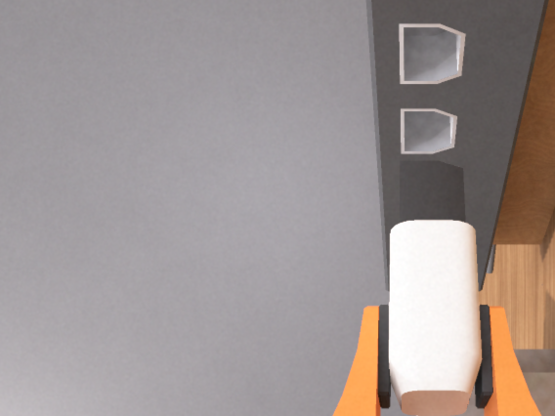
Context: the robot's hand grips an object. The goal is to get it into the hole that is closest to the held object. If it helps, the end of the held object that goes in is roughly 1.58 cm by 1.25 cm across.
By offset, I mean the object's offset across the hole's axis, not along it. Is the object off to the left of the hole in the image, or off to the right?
It's off to the left.
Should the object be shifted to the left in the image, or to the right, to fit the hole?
It should be shifted to the right.
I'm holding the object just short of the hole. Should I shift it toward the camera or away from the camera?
I should shift it away from the camera.
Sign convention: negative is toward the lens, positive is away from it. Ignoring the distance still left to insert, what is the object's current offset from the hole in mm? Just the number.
-1
